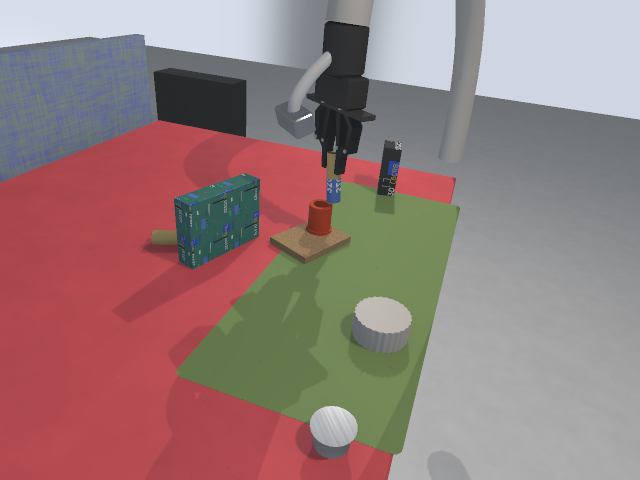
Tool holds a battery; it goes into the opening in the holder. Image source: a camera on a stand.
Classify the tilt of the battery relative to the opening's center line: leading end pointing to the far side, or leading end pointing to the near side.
near side
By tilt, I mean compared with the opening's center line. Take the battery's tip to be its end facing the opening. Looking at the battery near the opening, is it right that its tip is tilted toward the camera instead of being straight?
Yes
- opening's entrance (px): (321, 204)
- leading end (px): (333, 201)
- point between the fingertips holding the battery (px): (332, 169)
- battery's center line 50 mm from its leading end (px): (333, 163)
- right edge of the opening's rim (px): (328, 204)
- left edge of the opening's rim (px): (313, 203)
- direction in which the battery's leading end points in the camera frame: [0.00, 0.92, 0.40]
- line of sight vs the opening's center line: 64.4°
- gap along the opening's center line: 5.9 mm
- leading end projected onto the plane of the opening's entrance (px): (332, 205)
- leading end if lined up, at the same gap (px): (321, 200)
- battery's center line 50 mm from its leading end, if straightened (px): (337, 165)
